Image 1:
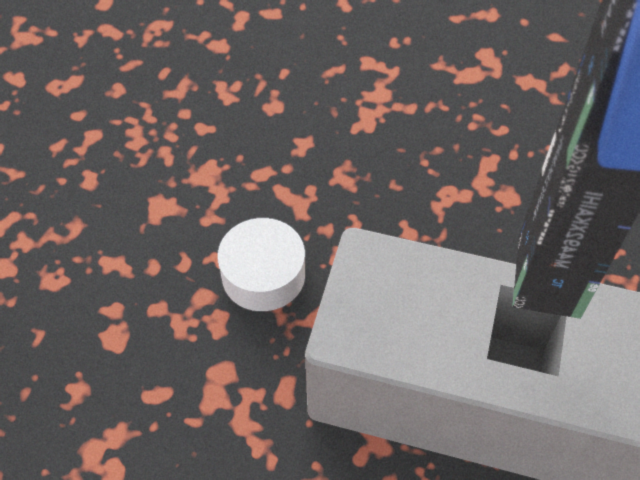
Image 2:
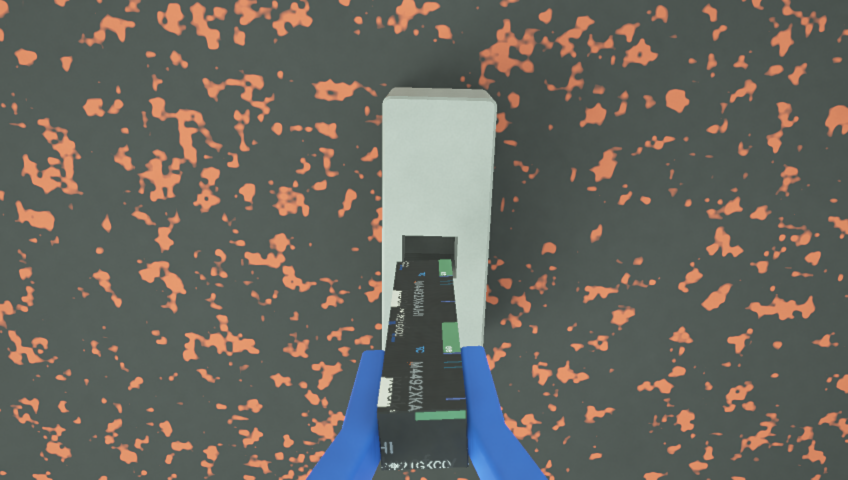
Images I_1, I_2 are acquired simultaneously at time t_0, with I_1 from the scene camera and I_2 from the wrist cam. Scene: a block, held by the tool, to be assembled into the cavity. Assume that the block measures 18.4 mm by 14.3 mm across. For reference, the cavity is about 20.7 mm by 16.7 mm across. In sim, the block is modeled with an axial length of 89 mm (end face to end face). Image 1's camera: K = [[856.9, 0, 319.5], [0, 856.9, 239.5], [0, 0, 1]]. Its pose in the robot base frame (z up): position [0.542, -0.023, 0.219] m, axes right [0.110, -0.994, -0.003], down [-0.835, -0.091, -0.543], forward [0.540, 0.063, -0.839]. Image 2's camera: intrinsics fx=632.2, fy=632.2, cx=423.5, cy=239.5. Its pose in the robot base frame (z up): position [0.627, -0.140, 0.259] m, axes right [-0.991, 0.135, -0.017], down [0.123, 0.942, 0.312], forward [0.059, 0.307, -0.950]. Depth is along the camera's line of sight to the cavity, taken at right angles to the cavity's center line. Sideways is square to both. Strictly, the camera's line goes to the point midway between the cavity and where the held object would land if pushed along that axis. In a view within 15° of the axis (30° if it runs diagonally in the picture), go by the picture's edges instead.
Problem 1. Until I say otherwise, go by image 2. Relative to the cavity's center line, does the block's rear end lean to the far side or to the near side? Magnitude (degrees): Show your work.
If it were straight, the block would be seen about 22° from end-on
It's seen about 22° from end-on
Its rear end leans 22 - 22 = 0°
Answer: 0 degrees

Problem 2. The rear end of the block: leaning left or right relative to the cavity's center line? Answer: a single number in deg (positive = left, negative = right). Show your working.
Tip at (424, 279)
50 mm back along its center line: (424, 349)
If it were straight, that would be at (421, 349)
The difference has a component of 2.4 px right
At about 3.76 px/mm, that's 2.4 / 3.76 = 0.6 mm
Its rear end leans asin(0.6 / 50) = 1° that way, so its tip points left
Answer: -1

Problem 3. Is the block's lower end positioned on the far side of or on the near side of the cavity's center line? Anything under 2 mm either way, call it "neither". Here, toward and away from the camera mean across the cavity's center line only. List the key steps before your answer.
Image 2: tip at (424, 279), cavity at (429, 257)
Image 1: tip at (548, 276), cavity at (528, 329)
Let g be the gap along the axis, d the offset away from image 2's camera, and s the offset to the right in image 2
s ≈ -1.4 mm
In image 2 it looks 7.8 mm out along the axis: 0.34 g + 0.94 d + 0.01 s = 7.8
In image 1 it looks 12.1 mm out along the axis: 0.5 g - 0.18 d - 0.85 s = 12.1
Solving: g = 22.0 mm, d = 0.4 mm
Answer: neither

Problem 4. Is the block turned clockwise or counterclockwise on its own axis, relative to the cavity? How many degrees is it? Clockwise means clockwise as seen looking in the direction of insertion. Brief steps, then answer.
Across its tip, its midline runs from (397, 281) to (451, 278)
Matched to the cavity, that would run from (397, 279) to (451, 280)
So it's rolled about 4° counterclockwise
Answer: Counterclockwise, 4 degrees

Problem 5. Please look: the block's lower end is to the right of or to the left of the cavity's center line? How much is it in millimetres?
Left, 1.4 mm

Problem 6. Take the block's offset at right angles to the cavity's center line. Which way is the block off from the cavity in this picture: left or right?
left

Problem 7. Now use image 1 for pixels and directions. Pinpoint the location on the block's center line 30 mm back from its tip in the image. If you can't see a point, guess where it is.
(583, 197)

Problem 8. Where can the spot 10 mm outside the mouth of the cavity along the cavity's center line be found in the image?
(537, 309)

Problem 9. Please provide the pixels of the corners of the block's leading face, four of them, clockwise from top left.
(518, 236), (583, 246), (580, 319), (512, 308)

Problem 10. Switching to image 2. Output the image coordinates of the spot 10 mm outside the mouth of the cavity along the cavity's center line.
(429, 266)

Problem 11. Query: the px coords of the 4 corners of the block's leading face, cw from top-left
(396, 261), (450, 258), (452, 297), (399, 300)

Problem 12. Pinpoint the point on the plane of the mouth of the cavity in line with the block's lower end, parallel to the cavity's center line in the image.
(425, 257)

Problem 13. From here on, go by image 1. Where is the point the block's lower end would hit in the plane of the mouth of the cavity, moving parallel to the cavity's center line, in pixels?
(528, 323)
